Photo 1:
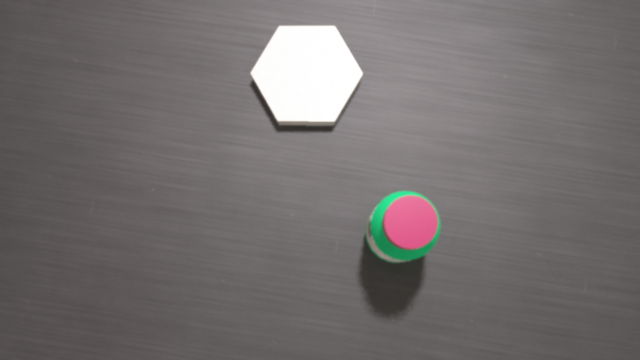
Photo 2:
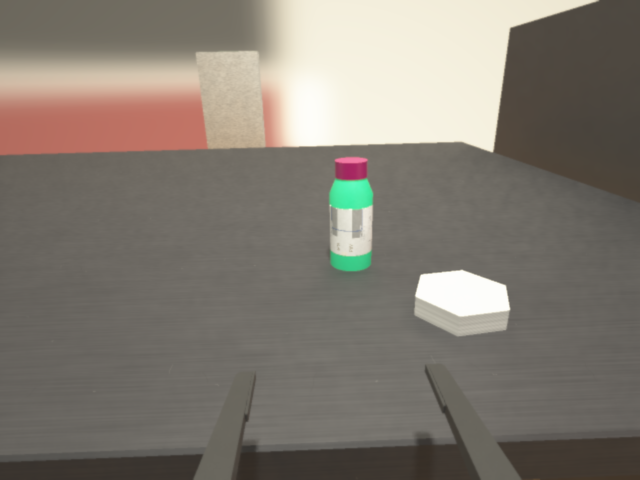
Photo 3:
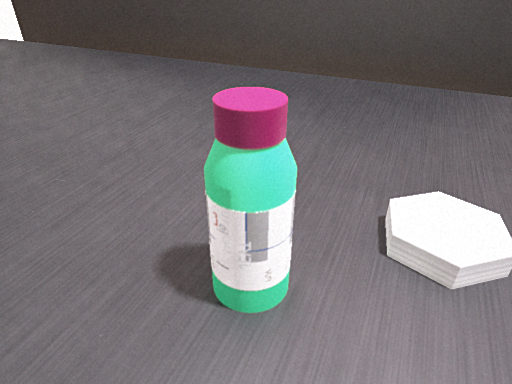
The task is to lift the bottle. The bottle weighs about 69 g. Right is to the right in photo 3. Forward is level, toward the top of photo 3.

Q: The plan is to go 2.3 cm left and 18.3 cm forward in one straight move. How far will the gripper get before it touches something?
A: All the way
